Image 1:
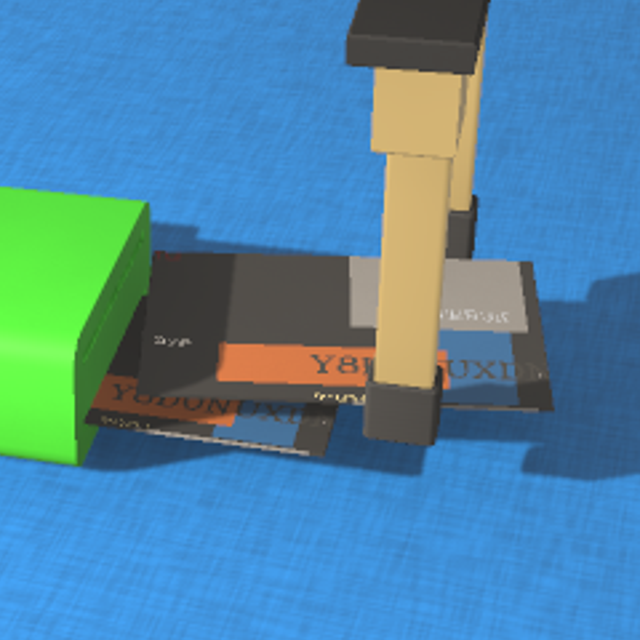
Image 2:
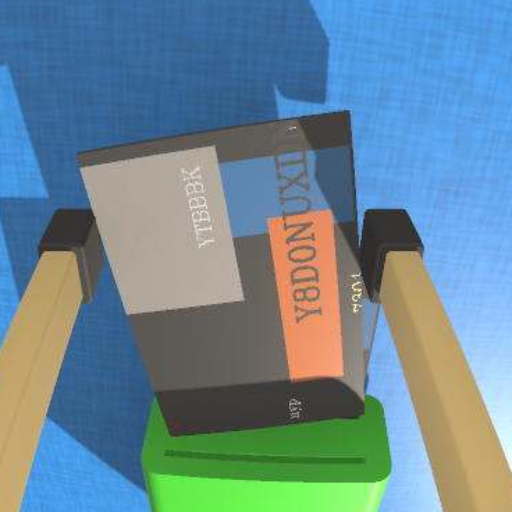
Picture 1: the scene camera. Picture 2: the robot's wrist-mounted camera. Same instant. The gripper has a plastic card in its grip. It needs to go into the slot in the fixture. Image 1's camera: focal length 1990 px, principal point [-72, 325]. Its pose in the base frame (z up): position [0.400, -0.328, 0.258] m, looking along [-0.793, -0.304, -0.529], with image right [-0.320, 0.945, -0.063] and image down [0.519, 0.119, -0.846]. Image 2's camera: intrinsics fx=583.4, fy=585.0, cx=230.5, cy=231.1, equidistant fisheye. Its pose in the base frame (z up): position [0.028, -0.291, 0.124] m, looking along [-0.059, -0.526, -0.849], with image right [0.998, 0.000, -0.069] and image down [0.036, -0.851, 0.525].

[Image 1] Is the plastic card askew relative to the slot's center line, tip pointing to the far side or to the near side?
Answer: near side

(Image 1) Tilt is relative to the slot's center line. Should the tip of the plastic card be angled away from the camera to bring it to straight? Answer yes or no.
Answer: yes

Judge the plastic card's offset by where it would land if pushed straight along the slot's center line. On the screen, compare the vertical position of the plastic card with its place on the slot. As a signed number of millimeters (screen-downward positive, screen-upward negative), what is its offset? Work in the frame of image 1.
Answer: +5.0 mm

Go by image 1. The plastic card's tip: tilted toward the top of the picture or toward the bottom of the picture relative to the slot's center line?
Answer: down

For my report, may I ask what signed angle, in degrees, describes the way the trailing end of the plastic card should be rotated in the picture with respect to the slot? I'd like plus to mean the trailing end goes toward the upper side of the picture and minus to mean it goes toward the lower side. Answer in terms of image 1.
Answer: -5°

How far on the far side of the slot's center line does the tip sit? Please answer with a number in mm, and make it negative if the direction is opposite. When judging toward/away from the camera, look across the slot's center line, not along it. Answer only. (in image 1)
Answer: 3.2

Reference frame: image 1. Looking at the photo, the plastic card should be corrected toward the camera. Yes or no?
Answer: Yes

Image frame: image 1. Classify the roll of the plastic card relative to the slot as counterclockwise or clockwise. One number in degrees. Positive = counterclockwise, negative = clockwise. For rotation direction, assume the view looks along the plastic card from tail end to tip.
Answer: 4

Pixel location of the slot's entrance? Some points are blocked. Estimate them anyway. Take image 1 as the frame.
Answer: [115, 294]

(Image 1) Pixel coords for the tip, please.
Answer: [144, 320]

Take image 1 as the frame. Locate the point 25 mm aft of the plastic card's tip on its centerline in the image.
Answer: [257, 323]

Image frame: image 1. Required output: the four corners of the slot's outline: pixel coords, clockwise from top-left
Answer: [143, 230], [143, 238], [83, 364], [83, 355]

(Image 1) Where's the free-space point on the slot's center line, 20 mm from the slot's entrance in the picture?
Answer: [203, 304]

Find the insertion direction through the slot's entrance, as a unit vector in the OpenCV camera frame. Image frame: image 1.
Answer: [-0.95, -0.12, 0.30]

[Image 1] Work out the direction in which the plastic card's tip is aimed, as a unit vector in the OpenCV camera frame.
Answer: [-0.98, -0.03, 0.17]

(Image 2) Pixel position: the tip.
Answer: [266, 426]

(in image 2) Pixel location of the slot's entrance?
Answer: [265, 458]

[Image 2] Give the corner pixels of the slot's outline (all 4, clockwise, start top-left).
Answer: [166, 449], [363, 456], [363, 463], [165, 455]

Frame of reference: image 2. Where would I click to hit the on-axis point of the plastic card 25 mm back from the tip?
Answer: [254, 363]

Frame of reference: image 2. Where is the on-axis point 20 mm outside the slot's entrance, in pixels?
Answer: [268, 411]

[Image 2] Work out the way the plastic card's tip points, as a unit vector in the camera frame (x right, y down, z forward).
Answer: [0.16, 0.85, 0.51]

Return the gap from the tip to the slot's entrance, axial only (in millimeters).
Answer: 6.7

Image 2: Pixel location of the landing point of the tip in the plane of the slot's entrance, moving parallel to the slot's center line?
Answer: [265, 441]

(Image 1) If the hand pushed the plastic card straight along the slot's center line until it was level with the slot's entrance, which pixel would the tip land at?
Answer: [115, 316]

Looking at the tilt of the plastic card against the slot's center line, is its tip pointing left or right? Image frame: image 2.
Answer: right

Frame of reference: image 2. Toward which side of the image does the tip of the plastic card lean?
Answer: Right

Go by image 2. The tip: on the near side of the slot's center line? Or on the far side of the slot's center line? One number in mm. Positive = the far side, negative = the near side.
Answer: 5.9

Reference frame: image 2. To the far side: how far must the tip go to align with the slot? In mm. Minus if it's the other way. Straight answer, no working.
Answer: -5.9
